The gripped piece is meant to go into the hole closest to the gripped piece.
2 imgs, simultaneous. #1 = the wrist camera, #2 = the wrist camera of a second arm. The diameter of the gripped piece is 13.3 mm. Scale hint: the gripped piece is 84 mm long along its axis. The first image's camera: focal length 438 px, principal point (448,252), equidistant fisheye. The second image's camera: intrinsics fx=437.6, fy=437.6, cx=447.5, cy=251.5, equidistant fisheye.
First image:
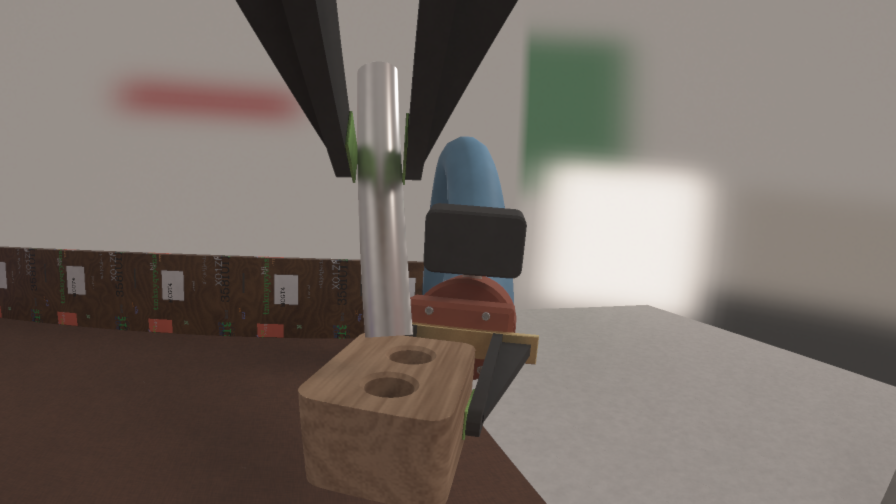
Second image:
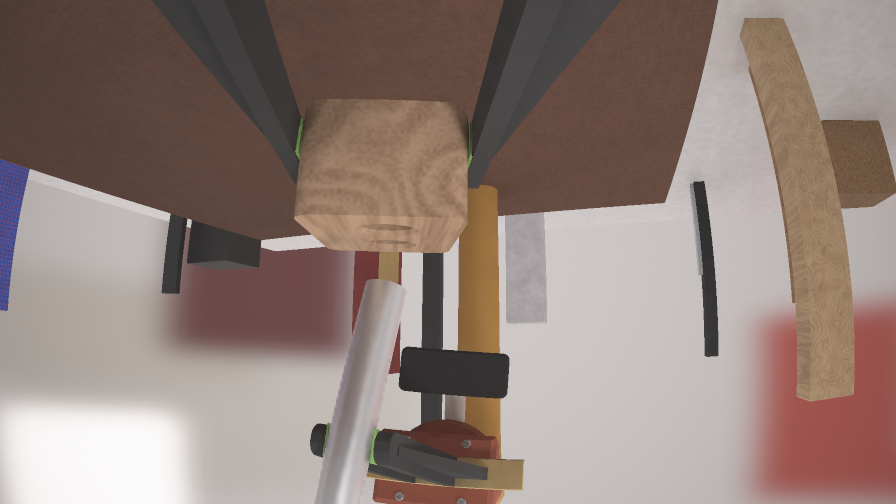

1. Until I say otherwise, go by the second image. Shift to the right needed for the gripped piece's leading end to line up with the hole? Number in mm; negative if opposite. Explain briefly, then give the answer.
Leading end at (386,287), hole at (389,244)
Gap along the axis ≈ 14.1 mm
Pushed straight in, it lands at (387,243)
Its miss has a component of 2.3 px to the left
Scale that way ≈ 3.09 px/mm
Offset = 2.3 / 3.09 = 0.7 mm
Answer: 0.7

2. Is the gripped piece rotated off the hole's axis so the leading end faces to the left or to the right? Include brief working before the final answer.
Leading end at (386,287)
50 mm back along its center line: (349,444)
If it were straight, that would be at (384,441)
The difference has a component of 33.1 px to the left
At about 3.27 px/mm, that's 33.1 / 3.27 = 10.1 mm
Its rear end leans asin(10.1 / 50) = 12° that way, so its leading end points to the right
Answer: Right

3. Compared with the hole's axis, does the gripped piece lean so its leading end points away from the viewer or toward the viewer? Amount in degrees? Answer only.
17° away
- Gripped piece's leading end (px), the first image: (389,336)
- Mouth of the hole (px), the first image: (389,383)
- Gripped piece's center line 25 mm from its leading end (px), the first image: (383,247)
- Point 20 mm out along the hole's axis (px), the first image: (390,317)
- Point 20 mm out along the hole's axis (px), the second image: (388,306)
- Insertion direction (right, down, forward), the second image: [0.01, -0.99, 0.14]
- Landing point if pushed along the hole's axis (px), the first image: (388,381)

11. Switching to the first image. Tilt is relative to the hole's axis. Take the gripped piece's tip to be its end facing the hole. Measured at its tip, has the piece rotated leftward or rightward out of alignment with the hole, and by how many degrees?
Rightward, 5°
